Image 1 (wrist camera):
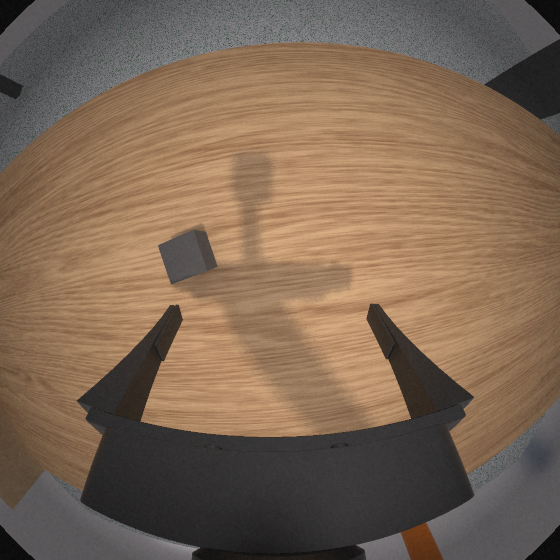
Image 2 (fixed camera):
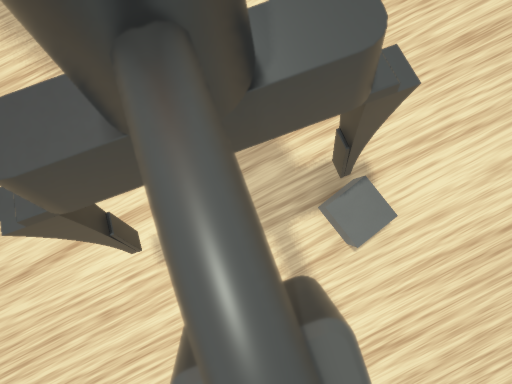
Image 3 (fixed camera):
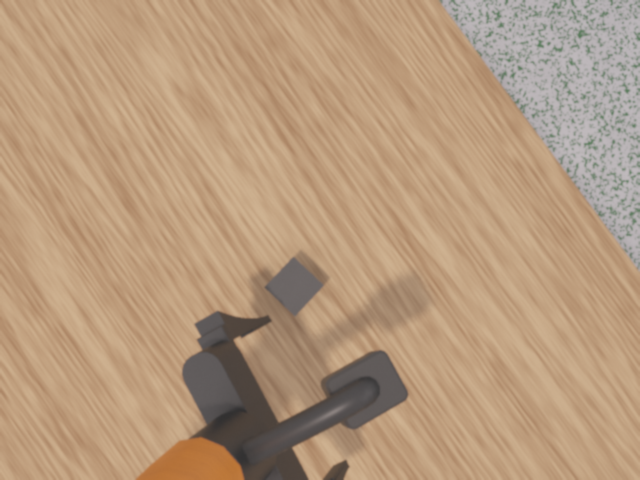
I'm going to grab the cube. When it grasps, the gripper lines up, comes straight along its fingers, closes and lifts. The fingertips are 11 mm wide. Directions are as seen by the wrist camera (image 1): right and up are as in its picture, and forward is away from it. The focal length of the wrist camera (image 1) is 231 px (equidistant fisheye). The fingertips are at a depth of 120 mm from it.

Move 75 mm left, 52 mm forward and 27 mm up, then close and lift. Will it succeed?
Yes.

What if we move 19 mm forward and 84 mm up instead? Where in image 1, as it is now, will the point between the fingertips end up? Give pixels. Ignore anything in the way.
(275, 176)

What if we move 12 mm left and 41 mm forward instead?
(259, 304)

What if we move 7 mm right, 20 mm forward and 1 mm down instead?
(286, 310)

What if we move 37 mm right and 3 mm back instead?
(345, 313)

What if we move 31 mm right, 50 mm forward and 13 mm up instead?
(318, 286)

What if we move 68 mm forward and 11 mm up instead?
(276, 287)

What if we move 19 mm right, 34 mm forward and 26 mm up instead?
(304, 267)
